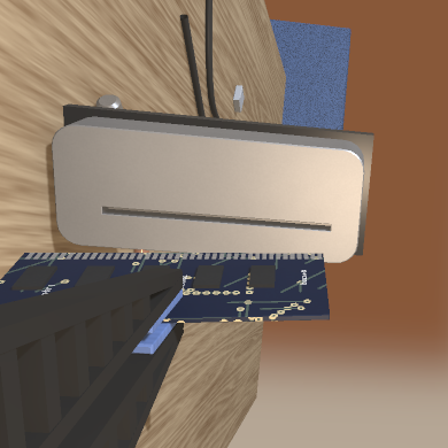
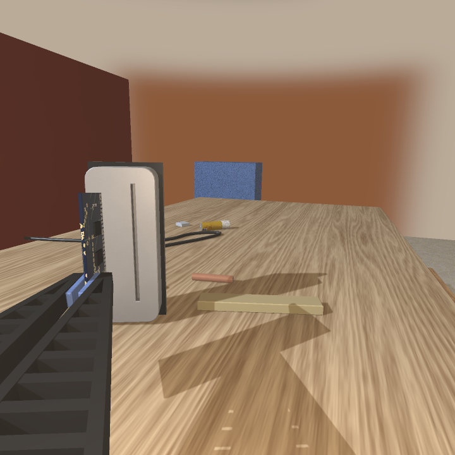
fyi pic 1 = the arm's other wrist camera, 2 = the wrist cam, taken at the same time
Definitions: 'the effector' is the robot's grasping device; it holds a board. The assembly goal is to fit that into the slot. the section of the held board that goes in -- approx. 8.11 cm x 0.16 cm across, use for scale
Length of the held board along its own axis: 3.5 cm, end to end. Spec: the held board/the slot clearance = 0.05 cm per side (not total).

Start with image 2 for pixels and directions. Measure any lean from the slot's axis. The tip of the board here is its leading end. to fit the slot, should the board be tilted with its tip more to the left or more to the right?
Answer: right

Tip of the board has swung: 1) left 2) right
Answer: 1

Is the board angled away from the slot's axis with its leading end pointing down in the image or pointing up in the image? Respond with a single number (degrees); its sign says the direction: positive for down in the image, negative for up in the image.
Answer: 6

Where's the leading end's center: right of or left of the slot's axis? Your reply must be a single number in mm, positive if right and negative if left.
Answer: -6.2

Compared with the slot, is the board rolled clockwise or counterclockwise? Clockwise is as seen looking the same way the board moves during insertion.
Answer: counterclockwise

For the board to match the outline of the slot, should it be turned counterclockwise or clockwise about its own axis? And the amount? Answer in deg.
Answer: 2° clockwise

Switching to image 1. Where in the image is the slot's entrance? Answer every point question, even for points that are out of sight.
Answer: (218, 219)

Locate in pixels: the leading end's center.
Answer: (181, 255)

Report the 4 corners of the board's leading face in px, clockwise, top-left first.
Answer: (32, 252), (316, 252), (316, 257), (33, 257)

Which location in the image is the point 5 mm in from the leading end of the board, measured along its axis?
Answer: (178, 263)

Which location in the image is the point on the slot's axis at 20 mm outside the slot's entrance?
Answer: (205, 238)

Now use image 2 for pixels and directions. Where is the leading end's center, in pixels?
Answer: (104, 269)

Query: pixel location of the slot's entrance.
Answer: (135, 244)

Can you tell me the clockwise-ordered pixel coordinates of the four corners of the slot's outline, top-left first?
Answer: (130, 185), (134, 185), (139, 300), (135, 300)

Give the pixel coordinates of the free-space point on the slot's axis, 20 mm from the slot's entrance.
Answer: (128, 253)

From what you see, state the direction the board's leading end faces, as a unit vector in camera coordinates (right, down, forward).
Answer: [-0.14, -0.10, 0.99]

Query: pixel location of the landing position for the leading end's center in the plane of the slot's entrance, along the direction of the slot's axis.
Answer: (125, 245)

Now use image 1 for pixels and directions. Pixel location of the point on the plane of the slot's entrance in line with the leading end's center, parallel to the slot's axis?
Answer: (218, 203)
